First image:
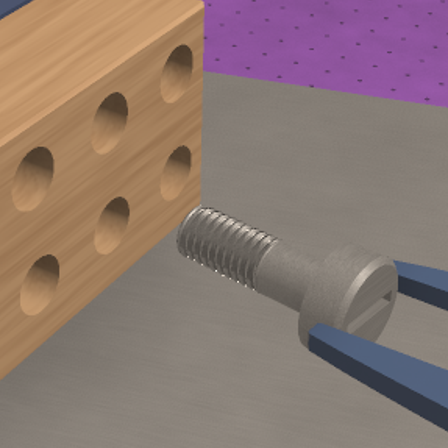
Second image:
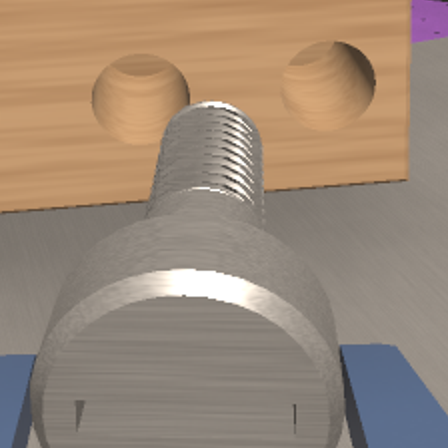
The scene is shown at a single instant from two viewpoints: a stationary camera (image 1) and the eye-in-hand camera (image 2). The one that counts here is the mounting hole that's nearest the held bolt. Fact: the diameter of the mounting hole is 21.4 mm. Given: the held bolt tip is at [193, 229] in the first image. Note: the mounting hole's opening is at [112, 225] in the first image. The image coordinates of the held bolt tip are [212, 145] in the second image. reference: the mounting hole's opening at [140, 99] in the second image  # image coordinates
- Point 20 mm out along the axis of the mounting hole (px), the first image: [159, 244]
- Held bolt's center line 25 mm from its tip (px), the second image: [205, 212]
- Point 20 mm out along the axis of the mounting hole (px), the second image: [141, 139]
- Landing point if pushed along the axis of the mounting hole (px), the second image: [203, 95]
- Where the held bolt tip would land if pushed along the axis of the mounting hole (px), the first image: [134, 207]
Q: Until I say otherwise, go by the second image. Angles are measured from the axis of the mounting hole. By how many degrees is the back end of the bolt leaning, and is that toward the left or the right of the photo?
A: 7°, toward the left.
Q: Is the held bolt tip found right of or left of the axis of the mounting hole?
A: Right
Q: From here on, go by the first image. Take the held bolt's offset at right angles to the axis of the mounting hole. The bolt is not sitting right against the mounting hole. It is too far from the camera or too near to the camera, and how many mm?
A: Too far from the camera, by 10.6 mm.
